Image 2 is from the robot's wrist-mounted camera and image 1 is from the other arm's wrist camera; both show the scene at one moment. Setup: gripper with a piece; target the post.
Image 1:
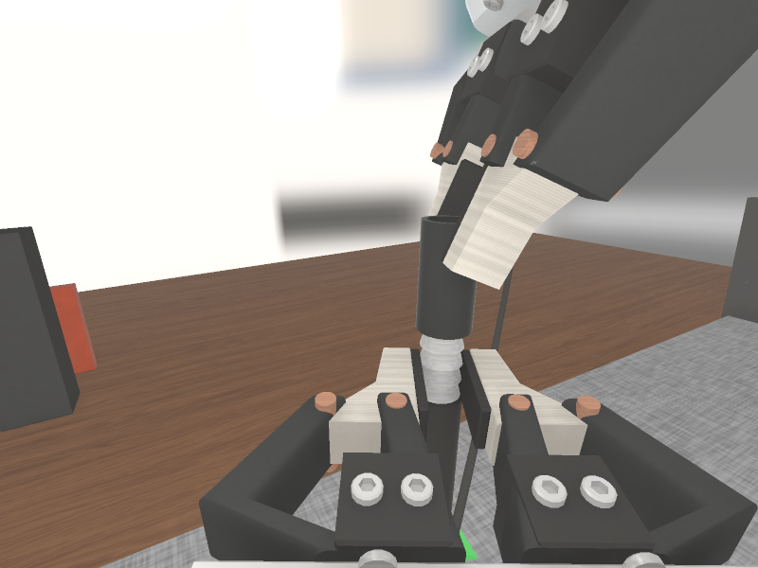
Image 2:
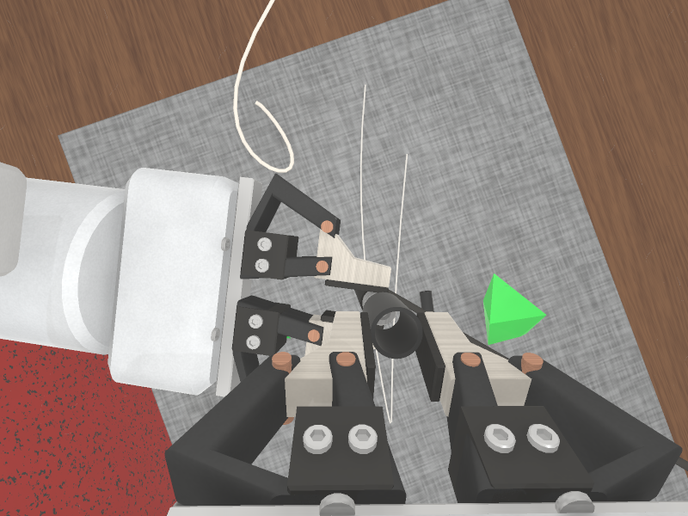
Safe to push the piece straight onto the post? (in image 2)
Yes. It's lined up and straight, so slide it straight on.
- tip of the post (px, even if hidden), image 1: (442, 329)
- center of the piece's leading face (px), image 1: (443, 328)
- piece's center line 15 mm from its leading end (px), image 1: (447, 273)
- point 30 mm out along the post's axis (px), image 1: (451, 215)
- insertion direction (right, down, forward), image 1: [-0.02, 0.96, 0.29]
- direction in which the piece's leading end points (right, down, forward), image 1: [-0.02, 0.96, 0.29]
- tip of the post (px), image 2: (382, 311)
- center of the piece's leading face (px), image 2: (382, 312)
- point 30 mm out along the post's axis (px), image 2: (396, 333)
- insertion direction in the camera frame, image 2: [-0.03, -0.05, 1.00]
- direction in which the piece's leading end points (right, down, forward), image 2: [-0.03, -0.05, 1.00]
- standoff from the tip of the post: 0.2 mm
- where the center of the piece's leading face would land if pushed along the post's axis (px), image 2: (382, 312)
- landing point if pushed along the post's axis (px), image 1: (443, 329)
